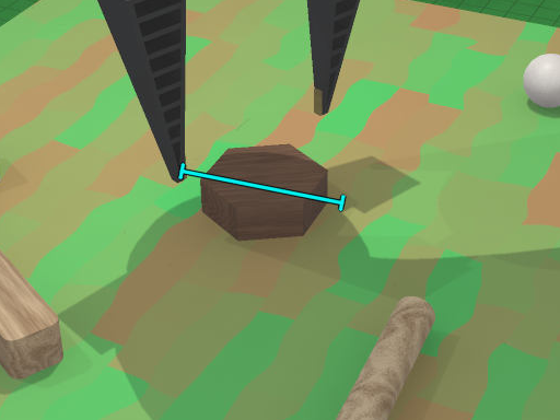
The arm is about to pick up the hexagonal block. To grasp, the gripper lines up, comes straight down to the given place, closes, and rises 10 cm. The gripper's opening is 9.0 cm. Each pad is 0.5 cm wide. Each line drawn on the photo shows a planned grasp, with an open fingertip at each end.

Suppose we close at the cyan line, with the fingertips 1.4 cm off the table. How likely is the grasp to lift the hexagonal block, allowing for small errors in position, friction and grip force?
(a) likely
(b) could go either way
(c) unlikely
a
